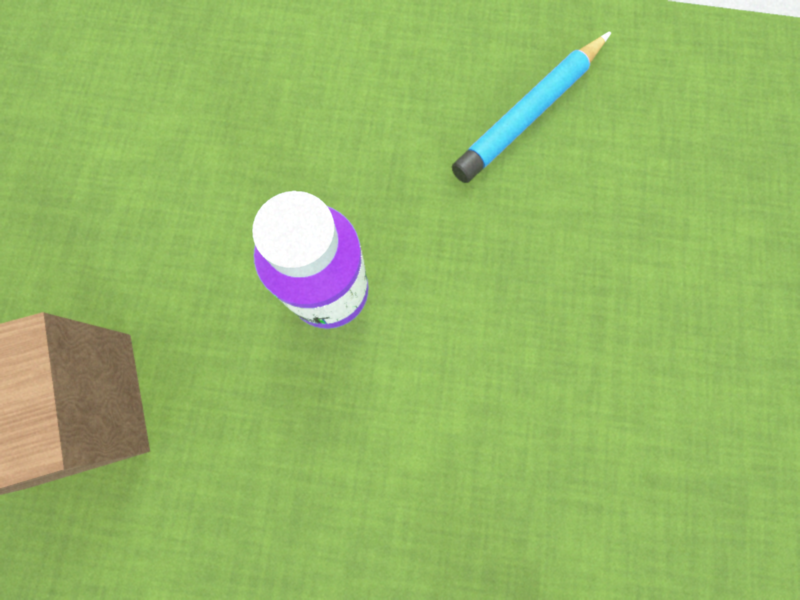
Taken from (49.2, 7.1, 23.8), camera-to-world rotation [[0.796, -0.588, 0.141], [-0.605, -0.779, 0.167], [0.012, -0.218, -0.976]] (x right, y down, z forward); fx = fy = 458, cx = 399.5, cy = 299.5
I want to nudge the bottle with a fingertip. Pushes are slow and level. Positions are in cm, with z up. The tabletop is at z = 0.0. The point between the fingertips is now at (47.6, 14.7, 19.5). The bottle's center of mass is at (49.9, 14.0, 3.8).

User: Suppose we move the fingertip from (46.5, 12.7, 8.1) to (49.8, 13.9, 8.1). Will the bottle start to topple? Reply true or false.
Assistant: true
